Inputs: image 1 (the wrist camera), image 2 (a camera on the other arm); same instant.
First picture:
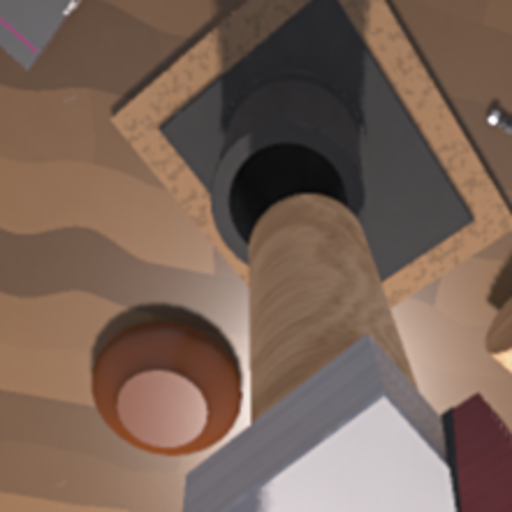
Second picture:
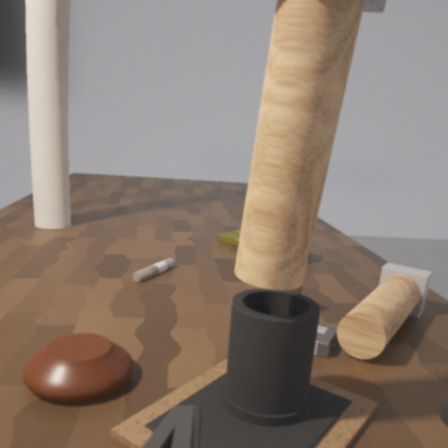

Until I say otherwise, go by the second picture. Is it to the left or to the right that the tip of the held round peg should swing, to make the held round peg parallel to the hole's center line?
Right
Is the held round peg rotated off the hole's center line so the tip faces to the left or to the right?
Left
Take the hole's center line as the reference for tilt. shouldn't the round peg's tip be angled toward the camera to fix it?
yes
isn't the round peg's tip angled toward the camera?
no
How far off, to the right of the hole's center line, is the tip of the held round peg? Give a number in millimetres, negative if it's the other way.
-4.7
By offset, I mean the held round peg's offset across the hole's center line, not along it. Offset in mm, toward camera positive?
8.6 mm
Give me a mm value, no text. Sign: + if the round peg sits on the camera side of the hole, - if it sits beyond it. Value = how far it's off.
8.6
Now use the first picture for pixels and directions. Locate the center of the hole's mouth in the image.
(287, 204)
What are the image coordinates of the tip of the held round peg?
(308, 254)
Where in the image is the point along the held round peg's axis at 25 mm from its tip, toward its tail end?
(314, 289)
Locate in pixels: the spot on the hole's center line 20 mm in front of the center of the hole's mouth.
(285, 231)
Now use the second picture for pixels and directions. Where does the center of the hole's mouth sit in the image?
(276, 303)
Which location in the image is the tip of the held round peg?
(268, 276)
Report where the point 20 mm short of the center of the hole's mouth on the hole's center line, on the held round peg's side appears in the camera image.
(280, 263)
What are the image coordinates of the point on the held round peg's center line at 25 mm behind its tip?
(278, 223)
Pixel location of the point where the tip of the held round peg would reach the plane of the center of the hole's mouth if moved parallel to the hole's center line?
(265, 308)
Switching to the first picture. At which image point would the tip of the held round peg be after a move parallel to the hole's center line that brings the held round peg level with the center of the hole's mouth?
(308, 233)
